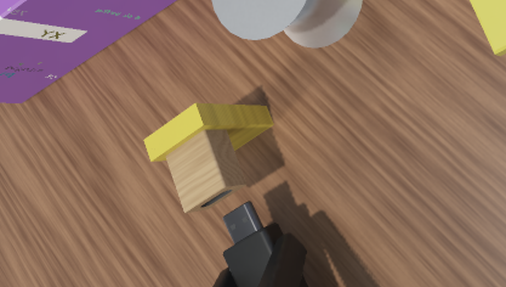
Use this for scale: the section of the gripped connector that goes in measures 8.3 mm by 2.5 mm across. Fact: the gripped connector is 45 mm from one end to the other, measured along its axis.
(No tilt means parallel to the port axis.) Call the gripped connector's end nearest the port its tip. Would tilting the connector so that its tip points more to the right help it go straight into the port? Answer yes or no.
yes
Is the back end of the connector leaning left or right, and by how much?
Right, 5°
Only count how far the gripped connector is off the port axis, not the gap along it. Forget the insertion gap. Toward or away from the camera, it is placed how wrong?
Too far away from the camera
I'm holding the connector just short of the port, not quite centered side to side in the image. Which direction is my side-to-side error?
Rightward.
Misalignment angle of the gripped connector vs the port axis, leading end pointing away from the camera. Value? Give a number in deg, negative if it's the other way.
-5
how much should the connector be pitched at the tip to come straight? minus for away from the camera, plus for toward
-5°
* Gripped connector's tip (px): (236, 208)
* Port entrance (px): (216, 198)
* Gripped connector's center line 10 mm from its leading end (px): (255, 248)
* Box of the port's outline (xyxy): [200, 189, 232, 207]
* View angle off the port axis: 77 degrees
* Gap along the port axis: 3.5 mm
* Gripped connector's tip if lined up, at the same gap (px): (221, 213)
